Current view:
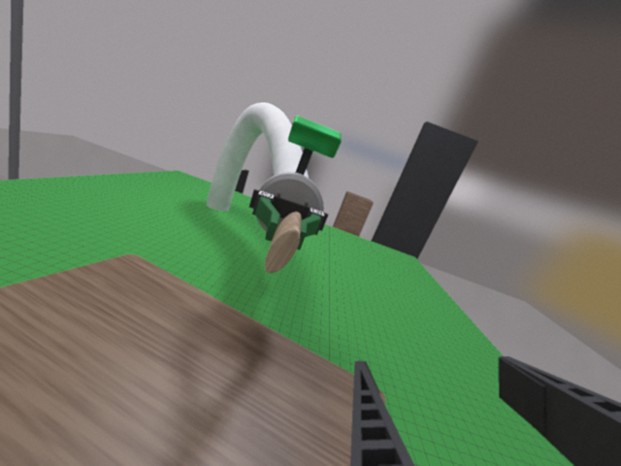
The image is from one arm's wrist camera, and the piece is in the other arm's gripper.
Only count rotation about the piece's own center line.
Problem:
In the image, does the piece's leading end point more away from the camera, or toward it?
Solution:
toward
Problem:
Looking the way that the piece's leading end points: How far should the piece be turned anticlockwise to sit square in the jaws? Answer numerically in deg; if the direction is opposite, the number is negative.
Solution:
-14
